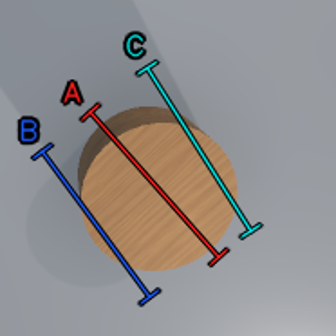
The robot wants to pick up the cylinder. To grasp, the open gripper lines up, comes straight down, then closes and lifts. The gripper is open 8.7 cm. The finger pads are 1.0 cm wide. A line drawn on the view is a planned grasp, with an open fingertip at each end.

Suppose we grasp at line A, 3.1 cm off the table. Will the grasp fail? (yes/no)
no
